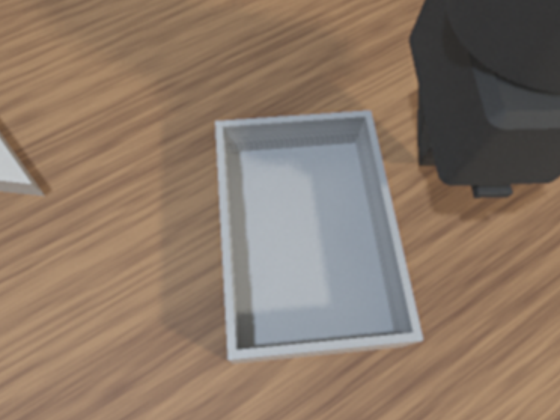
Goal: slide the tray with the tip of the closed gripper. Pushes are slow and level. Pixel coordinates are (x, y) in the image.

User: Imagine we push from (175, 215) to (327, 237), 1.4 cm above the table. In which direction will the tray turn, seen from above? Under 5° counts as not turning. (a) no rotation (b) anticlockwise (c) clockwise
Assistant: a
